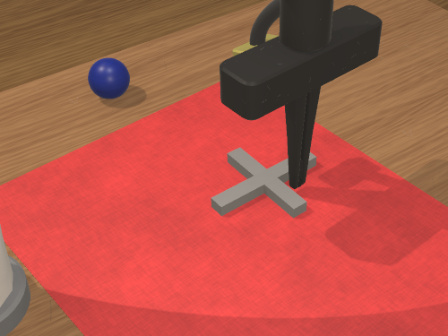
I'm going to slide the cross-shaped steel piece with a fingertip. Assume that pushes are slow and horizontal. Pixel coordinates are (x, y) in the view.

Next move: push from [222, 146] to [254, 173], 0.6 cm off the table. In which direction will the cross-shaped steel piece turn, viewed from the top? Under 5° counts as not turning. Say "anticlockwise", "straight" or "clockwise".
straight
